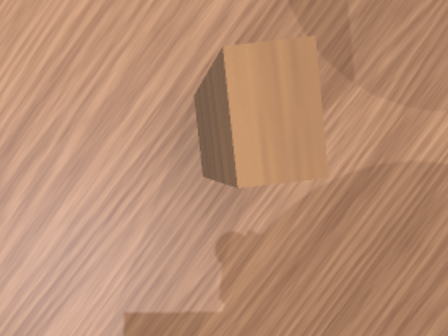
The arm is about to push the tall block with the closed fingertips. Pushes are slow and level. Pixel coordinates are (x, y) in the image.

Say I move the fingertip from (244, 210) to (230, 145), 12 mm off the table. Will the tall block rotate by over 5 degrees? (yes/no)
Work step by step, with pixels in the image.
In the image, it goes mostly up.
The center of mass is at (243, 125). Projected to the push's height, it's at (227, 131).
The push's line passes through the center of mass.
Pushing up, through the center of mass, slides it with almost no turn.
Answer: no
